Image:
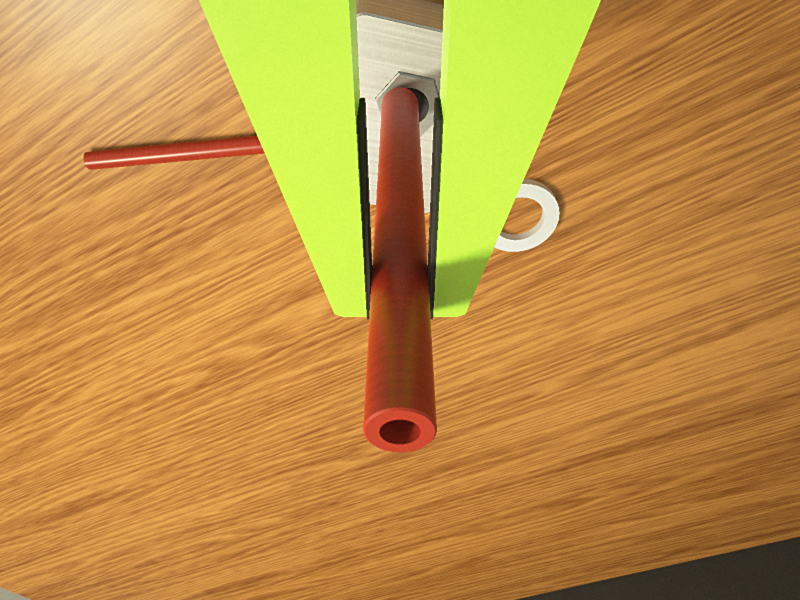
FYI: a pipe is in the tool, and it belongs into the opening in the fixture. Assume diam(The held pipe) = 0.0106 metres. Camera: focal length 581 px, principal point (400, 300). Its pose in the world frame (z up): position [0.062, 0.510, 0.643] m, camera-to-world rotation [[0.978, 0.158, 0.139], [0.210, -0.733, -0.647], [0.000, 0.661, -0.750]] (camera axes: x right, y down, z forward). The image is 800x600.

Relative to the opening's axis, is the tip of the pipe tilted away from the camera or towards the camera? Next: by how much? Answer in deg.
0 degrees

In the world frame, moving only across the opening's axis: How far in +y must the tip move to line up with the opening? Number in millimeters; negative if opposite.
-0.4

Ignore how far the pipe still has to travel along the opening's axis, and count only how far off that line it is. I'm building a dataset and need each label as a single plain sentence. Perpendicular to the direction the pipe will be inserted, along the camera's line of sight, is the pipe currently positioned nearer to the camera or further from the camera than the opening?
It is positioned nearer to the camera.

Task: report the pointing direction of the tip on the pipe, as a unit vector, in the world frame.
[0.00, 0.00, -1.00]

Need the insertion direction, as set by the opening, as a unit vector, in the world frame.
[0.00, 0.00, -1.00]

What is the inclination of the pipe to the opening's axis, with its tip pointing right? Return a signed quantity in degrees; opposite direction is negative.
0

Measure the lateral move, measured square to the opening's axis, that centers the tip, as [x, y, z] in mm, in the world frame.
[3.1, -0.4, 0.0]

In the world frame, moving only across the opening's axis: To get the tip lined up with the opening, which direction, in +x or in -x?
+x
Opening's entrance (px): (409, 106)
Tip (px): (399, 105)
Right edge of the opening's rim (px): (428, 106)
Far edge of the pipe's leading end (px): (400, 122)
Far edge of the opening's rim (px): (410, 124)
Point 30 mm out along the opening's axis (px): (411, 155)
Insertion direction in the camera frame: [0.00, -0.66, 0.75]
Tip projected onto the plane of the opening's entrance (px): (399, 103)
